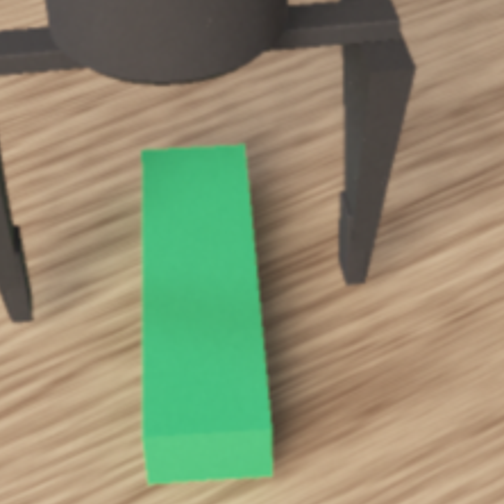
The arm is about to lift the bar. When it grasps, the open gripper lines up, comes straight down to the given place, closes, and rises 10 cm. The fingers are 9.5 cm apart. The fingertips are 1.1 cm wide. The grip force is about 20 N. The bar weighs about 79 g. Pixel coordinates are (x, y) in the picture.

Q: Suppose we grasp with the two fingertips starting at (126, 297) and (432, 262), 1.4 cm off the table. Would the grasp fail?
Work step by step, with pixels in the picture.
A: Way in: clear.
The fingers overlap it by 0.5 cm from their tips.
Width at the pads: 3.4 cm
Once gripped, the pads press on it head-on.
Weight: about 79 g
Center of mass: (200, 298), 0.1 cm horizontally from the middle of where it's gripped
The pads can hold that.
Answer: No
